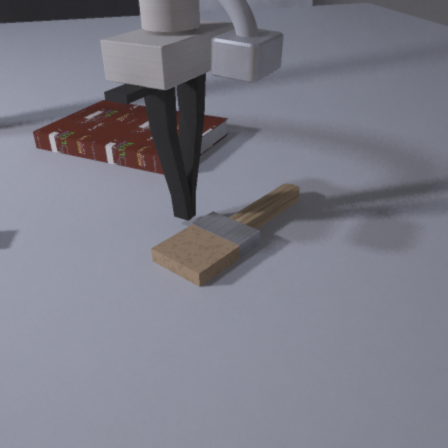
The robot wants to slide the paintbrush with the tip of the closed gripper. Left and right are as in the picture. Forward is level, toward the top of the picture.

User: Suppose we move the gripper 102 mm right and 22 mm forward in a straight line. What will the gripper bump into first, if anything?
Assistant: The paintbrush
